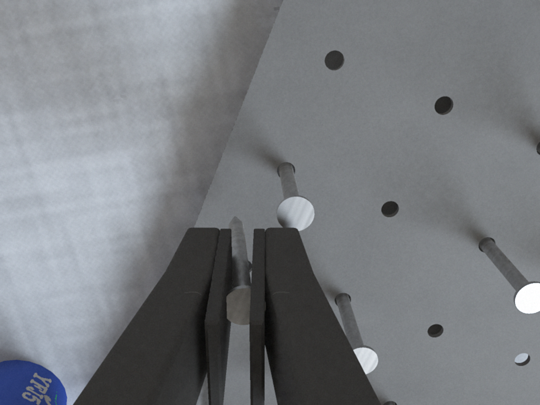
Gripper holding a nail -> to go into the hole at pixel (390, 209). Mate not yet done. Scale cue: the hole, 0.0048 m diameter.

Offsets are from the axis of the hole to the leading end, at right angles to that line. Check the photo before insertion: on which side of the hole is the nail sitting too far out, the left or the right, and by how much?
The left, 39.9 mm
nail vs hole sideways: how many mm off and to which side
39.9 mm, left
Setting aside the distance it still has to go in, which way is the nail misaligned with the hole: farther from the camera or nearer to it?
Nearer
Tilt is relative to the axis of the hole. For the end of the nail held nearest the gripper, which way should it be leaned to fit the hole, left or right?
left
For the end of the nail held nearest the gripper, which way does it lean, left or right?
right
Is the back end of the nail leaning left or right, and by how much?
Right, 2.7°
